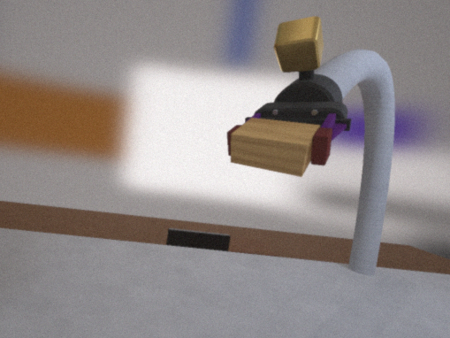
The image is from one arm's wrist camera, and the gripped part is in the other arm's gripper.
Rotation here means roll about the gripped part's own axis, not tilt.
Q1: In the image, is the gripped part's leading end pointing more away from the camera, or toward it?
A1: toward
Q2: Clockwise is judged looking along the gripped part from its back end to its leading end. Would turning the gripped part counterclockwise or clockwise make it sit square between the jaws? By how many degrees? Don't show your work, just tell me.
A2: clockwise, 5.1 degrees
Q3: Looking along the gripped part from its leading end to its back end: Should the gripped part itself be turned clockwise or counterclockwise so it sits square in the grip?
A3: counterclockwise
